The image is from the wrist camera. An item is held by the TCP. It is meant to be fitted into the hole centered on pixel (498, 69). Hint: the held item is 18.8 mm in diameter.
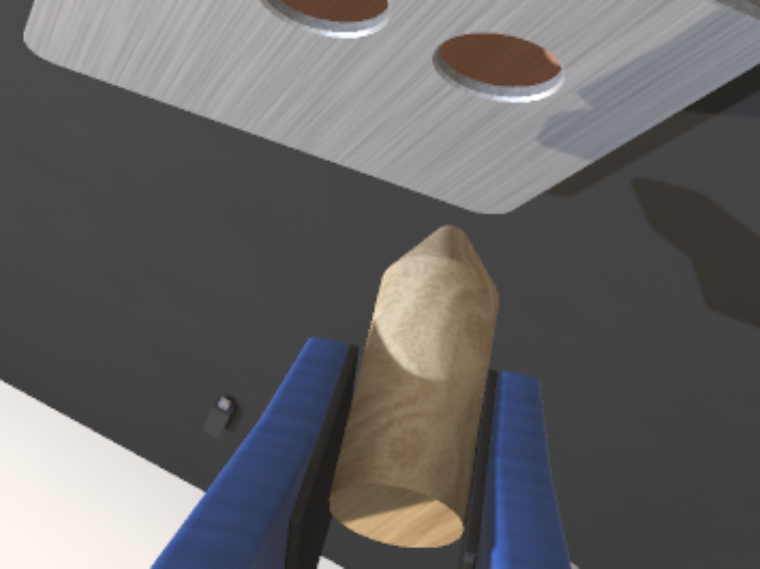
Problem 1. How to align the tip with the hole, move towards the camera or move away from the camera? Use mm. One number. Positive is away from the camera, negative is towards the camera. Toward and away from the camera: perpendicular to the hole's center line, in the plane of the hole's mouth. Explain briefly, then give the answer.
Tip at [451, 234], hole at [498, 69]
Gap along the axis ≈ 18.9 mm
Pushed straight in, it lands at [469, 133]
Its miss has a component of 67.9 px away from the camera
Scale that way ≈ 2.88 px/mm
Offset = 67.9 / 2.88 = 23.6 mm
Answer: -23.6
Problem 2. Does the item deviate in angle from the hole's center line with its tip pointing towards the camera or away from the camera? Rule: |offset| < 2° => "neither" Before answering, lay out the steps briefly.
If it were straight, the item would be seen about 68° from end-on
It's seen about 54° from end-on
Its tail end leans 68 - 54 = 14° towards the camera, so its tip points away from the camera
Answer: away
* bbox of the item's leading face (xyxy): [437, 225, 466, 243]
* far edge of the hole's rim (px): [493, 98]
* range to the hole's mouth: 18.1 cm
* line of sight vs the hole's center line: 60°
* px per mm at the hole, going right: 6.5
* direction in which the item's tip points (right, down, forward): [0.19, -0.70, 0.69]
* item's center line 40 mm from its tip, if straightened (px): [408, 486]
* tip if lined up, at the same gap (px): [480, 179]
